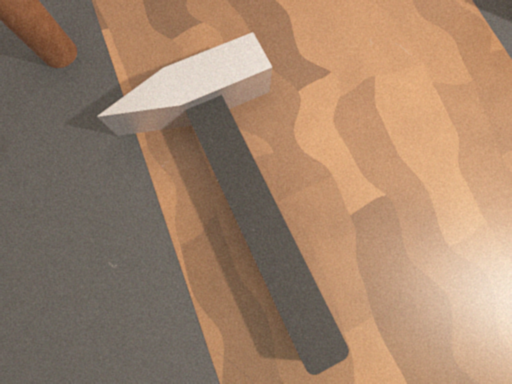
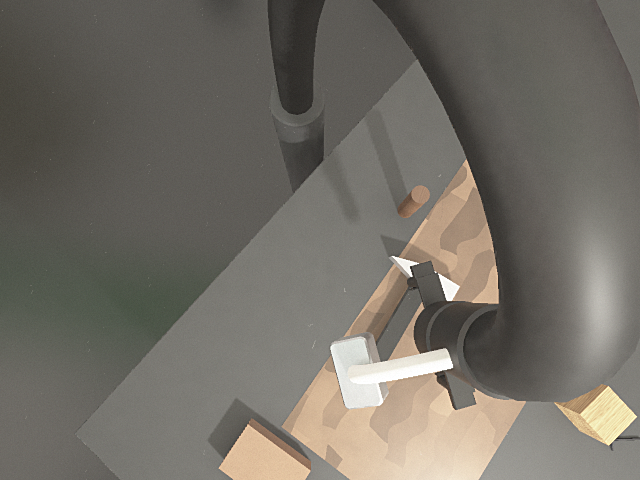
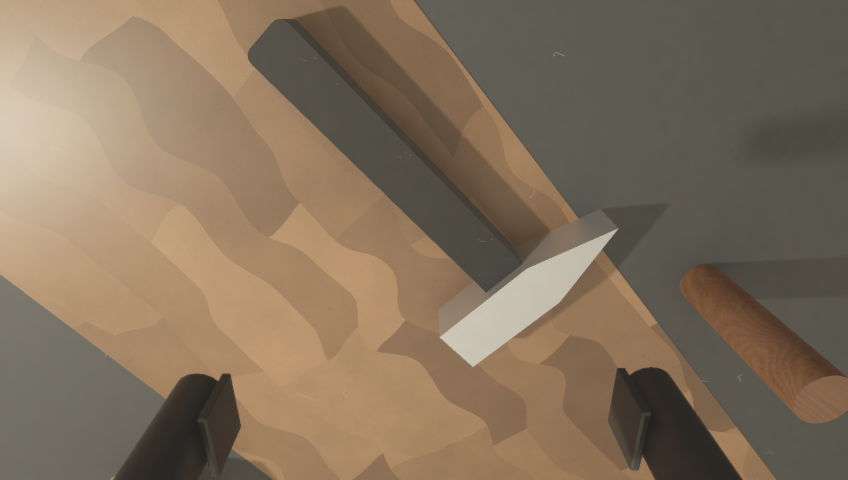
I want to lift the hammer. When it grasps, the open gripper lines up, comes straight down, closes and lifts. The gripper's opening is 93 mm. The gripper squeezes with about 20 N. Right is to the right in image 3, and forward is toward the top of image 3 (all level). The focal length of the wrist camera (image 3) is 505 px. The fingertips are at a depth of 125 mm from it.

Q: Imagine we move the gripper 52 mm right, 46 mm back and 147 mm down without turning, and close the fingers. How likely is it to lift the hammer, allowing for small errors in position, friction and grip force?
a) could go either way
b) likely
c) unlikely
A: a

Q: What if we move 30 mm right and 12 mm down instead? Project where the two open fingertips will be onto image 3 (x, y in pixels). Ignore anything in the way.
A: (362, 367) and (705, 362)

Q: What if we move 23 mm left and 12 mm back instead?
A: (153, 436) and (515, 431)

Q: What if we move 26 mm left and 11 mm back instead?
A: (139, 433) and (502, 428)

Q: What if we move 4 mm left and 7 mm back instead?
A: (224, 420) and (591, 415)

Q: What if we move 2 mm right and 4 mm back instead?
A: (245, 411) and (615, 406)

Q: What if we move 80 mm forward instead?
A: (171, 59) and (676, 53)

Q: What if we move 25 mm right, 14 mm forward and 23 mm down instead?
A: (346, 302) and (678, 298)
